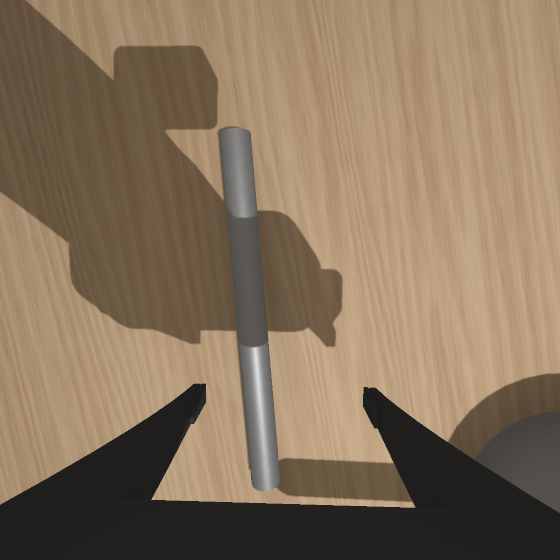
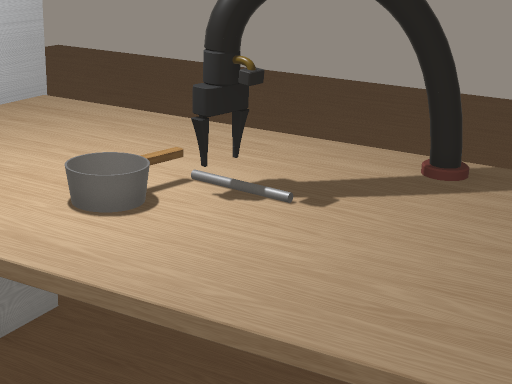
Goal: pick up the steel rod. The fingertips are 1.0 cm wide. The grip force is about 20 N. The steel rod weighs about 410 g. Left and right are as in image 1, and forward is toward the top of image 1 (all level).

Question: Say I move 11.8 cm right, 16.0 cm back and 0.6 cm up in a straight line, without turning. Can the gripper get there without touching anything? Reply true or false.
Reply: false
